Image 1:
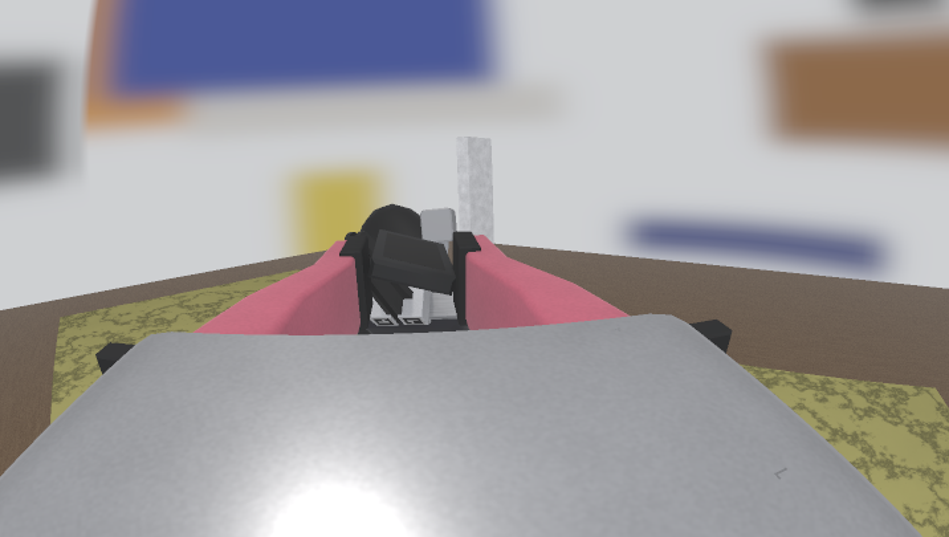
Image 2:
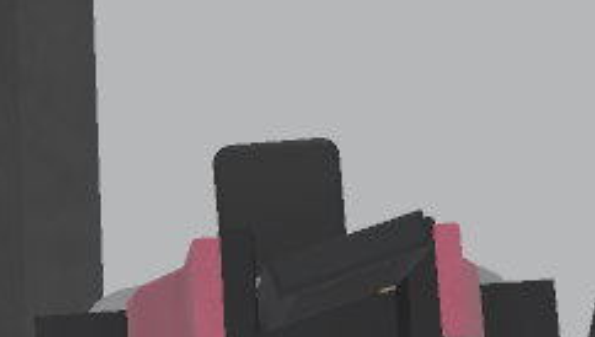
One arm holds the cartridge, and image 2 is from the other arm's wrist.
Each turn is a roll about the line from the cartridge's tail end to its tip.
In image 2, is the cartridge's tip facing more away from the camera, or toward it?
Toward
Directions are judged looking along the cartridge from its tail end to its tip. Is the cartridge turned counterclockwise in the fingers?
No
